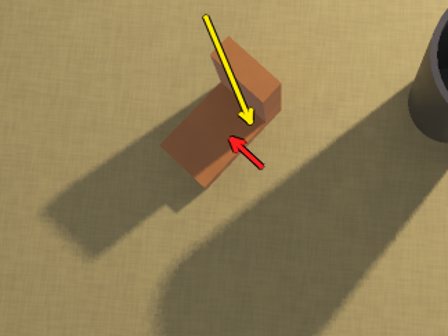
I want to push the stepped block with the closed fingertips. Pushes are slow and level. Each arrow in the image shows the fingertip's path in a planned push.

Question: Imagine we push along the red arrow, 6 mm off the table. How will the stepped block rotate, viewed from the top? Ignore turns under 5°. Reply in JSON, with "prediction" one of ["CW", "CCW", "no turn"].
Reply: {"prediction": "CW"}
